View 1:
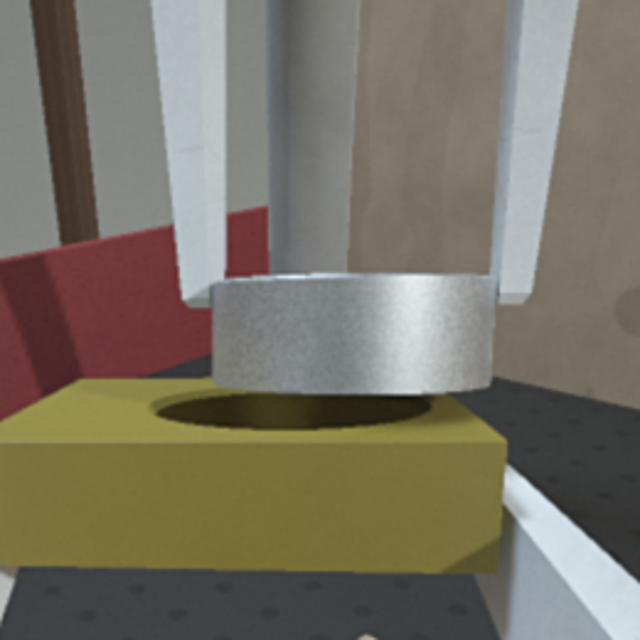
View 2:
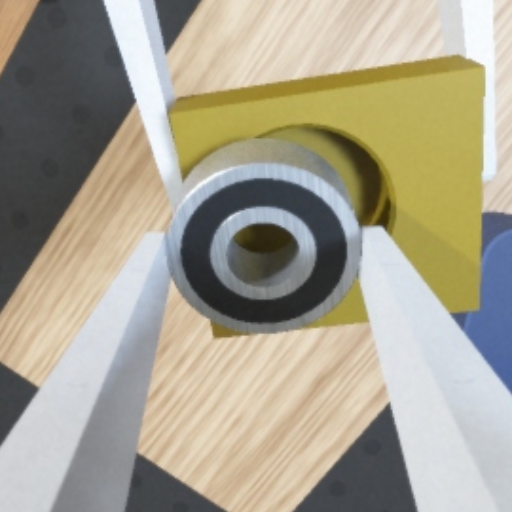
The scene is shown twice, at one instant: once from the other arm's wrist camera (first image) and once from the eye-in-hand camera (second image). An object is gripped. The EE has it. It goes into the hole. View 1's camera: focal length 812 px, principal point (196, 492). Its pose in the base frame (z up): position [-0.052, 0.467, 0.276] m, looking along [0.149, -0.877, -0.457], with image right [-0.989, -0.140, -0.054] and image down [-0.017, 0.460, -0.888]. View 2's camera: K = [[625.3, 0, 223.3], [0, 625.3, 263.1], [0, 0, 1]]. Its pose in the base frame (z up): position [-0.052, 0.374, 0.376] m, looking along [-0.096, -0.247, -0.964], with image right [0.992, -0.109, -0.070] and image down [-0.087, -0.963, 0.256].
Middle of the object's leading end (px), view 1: (347, 381)
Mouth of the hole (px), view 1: (287, 403)
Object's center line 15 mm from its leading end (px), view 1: (350, 281)
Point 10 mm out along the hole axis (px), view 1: (287, 339)
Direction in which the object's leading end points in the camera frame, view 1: [0.01, 0.98, 0.21]
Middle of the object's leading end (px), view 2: (262, 224)
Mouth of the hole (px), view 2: (301, 216)
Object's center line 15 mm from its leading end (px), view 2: (263, 255)
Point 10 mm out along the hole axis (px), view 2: (304, 233)
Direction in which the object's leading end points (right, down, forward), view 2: [0.05, -0.50, 0.86]
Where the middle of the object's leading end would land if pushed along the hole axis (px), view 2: (262, 218)
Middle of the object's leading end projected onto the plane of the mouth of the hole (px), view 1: (347, 404)
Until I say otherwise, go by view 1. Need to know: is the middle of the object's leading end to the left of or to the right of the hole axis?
Right
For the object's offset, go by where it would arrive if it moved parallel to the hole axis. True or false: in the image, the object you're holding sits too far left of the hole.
False
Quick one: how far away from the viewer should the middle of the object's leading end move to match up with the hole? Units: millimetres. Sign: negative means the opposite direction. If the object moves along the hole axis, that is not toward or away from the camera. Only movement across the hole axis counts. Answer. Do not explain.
0.4
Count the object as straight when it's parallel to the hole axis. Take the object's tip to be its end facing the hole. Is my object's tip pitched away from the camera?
No.
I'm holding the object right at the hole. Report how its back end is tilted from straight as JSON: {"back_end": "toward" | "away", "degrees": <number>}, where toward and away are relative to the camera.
{"back_end": "away", "degrees": 3}
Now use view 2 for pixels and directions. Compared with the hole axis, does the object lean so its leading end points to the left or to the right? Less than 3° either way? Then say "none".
none
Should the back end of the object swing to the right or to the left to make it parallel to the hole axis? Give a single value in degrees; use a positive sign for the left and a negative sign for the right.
0
